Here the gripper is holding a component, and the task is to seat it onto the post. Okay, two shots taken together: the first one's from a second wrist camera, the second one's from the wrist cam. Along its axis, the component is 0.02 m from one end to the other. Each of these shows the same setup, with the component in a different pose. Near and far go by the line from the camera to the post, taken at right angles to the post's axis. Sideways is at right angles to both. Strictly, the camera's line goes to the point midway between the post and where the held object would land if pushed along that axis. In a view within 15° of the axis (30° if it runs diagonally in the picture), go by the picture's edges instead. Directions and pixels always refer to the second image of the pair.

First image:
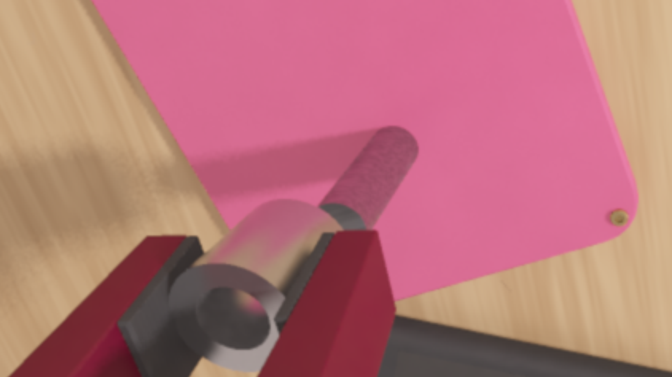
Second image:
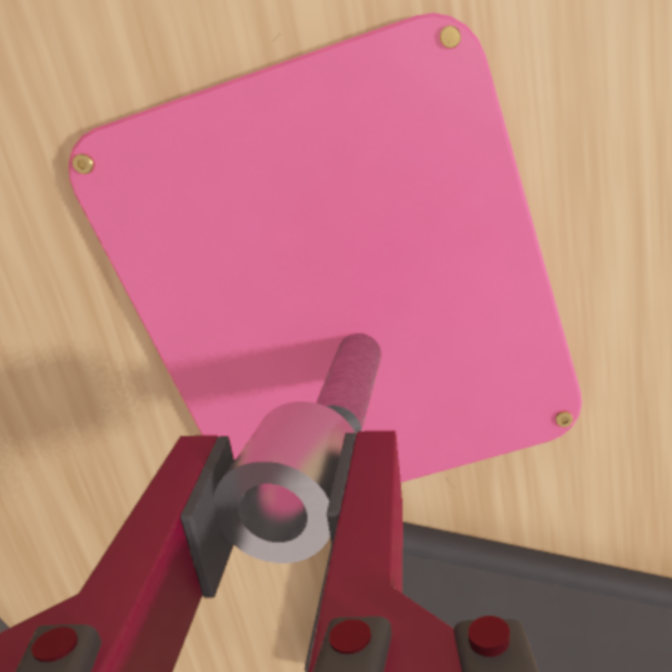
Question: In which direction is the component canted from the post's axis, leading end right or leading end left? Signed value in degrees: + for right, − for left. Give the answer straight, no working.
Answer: +4
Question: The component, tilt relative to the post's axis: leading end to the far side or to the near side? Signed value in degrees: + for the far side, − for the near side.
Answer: -2
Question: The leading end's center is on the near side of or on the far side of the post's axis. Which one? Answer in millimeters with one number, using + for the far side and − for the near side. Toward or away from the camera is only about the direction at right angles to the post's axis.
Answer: -0.4
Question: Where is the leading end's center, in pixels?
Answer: x=308, y=447
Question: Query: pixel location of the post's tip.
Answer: x=334, y=429
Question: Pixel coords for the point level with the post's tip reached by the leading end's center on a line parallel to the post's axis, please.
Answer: x=318, y=421

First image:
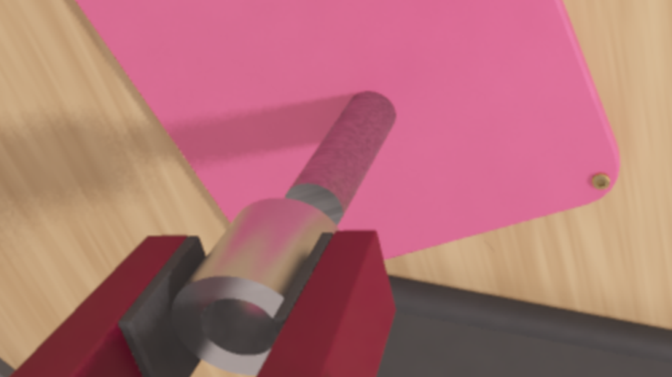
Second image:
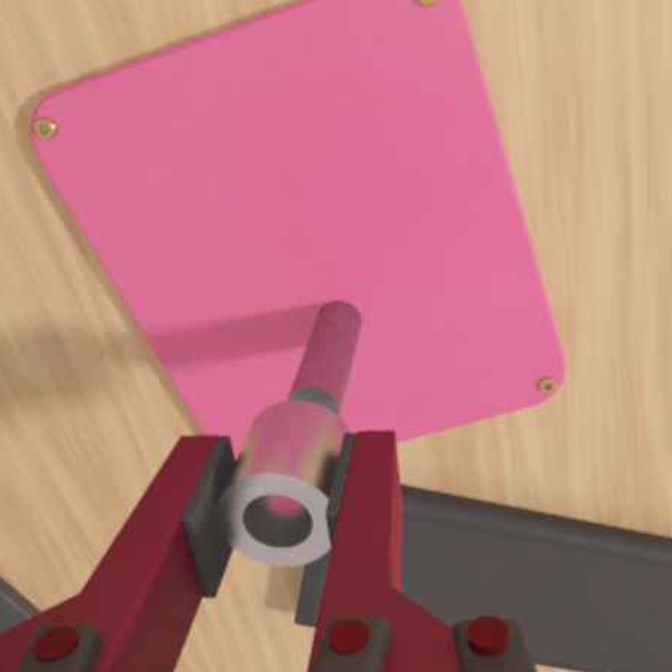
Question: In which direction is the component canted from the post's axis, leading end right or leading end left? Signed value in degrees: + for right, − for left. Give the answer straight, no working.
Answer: 0
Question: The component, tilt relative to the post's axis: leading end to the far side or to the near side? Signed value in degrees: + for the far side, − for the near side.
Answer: 0
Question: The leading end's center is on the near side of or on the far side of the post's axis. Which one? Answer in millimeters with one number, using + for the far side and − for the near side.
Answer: 0.0
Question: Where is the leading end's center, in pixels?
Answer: x=301, y=444
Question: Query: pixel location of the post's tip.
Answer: x=312, y=410
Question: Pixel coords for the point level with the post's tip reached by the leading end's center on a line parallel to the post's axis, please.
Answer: x=312, y=410

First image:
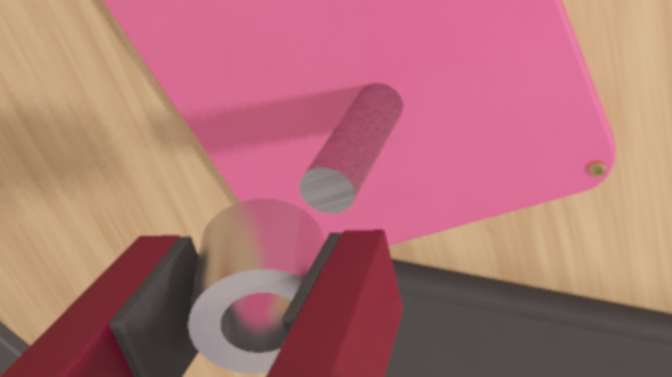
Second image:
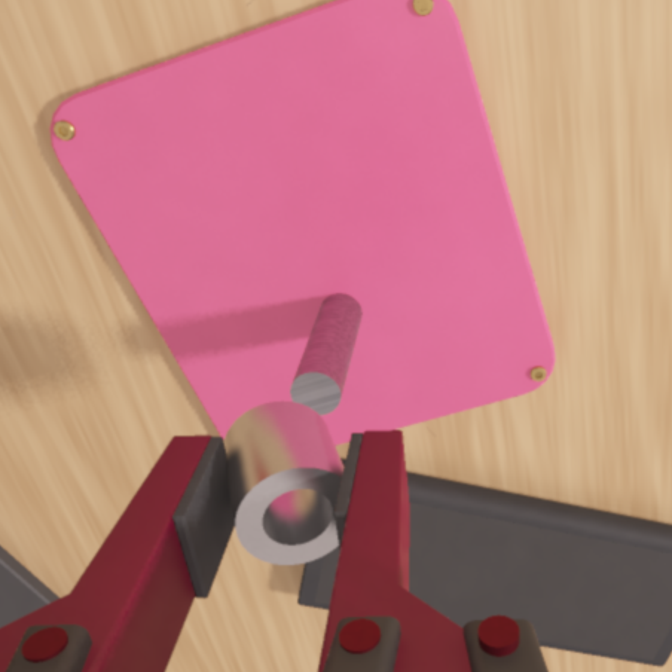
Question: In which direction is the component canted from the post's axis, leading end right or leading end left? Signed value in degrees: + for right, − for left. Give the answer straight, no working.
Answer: -18
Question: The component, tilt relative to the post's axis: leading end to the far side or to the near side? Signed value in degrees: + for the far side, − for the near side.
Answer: +8
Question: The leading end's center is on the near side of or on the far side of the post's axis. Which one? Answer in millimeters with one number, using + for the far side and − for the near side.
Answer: -1.3
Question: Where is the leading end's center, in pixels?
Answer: x=277, y=446
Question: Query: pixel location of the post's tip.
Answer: x=315, y=394
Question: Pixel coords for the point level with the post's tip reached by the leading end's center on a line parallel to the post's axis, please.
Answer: x=299, y=383

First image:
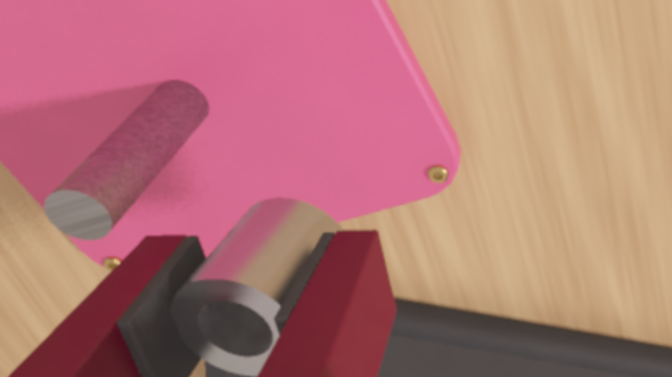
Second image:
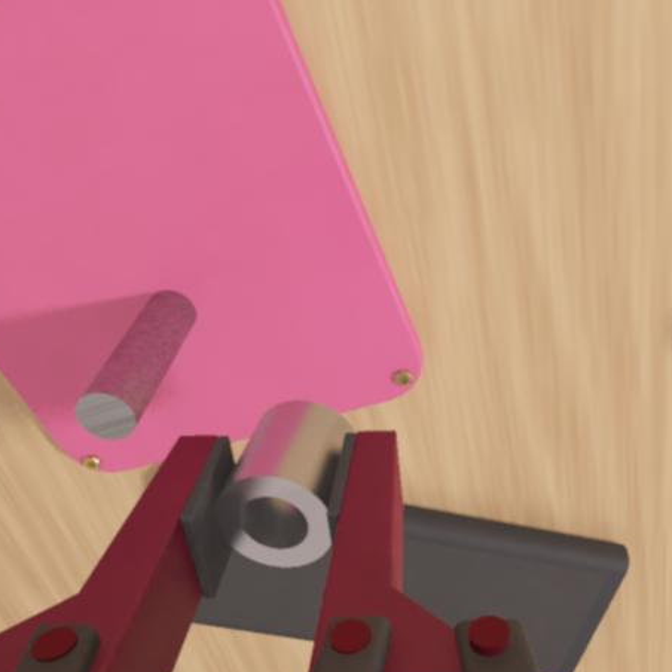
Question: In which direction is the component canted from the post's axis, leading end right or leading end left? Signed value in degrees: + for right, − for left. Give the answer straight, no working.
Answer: +5
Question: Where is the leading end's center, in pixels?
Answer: x=308, y=443
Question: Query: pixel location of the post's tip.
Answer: x=105, y=417
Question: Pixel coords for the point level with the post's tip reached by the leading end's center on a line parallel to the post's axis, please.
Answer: x=310, y=436
